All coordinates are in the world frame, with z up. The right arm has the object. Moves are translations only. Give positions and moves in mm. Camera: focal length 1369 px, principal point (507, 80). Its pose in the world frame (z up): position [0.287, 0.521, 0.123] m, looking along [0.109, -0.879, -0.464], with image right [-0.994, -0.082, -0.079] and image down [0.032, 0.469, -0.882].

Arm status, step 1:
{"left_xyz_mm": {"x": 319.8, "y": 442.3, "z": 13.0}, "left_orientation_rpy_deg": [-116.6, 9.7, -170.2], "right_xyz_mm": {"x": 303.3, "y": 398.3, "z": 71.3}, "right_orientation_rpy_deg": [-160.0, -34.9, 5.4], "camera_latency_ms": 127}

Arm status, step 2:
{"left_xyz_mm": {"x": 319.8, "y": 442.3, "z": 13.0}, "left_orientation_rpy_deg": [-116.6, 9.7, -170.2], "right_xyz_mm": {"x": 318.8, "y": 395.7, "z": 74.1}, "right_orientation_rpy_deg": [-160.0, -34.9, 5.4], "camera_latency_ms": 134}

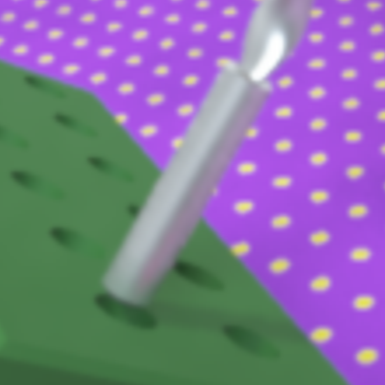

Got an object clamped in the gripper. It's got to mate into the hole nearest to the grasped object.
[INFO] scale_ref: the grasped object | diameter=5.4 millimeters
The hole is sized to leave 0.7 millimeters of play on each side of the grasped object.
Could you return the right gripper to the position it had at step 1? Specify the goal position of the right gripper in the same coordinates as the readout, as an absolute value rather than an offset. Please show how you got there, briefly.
Now at {"x": 318.8, "y": 395.7, "z": 74.1}
Move by {"x": -15.5, "y": 2.6, "z": -2.8}
x: 318.8 - 15.5 = 303.3
y: 395.7 + 2.6 = 398.3
z: 74.1 - 2.8 = 71.3
Answer: {"x": 303.3, "y": 398.3, "z": 71.3}
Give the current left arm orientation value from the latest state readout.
[-116.6, 9.7, -170.2]
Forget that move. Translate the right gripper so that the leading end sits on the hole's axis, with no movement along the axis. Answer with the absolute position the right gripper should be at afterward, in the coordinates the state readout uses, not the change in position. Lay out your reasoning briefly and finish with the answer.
Now at {"x": 318.8, "y": 395.7, "z": 74.1}
Move by {"x": -0.7, "y": 0.1, "z": -0.4}
x: 318.8 - 0.7 = 318.1
y: 395.7 + 0.1 = 395.8
z: 74.1 - 0.4 = 73.7
Answer: {"x": 318.1, "y": 395.8, "z": 73.7}
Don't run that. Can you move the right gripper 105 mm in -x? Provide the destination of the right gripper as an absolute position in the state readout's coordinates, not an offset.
{"x": 213.8, "y": 395.7, "z": 74.1}
